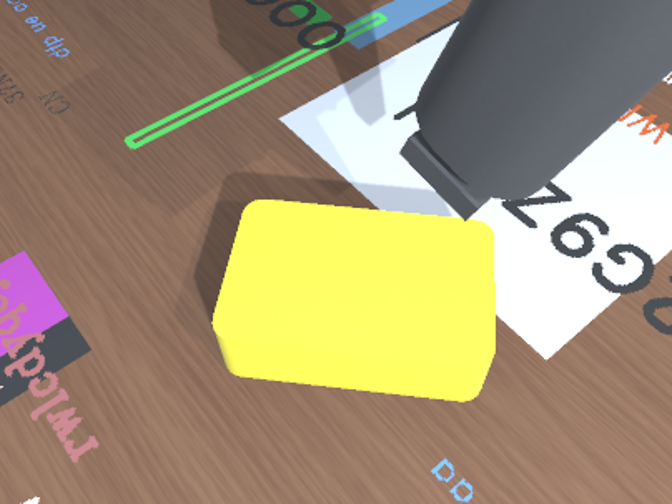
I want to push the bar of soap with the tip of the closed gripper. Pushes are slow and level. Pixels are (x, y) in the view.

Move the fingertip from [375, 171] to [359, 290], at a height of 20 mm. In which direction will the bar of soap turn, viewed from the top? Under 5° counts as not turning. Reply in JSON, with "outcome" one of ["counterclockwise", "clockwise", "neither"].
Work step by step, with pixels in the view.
In the view, it goes mostly down.
The center of mass is at [359, 296]. Projected to the push's height, it's at [360, 284].
The push's line passes through the center of mass.
Pushing down, through the center of mass, slides it with almost no turn.
Answer: {"outcome": "neither"}
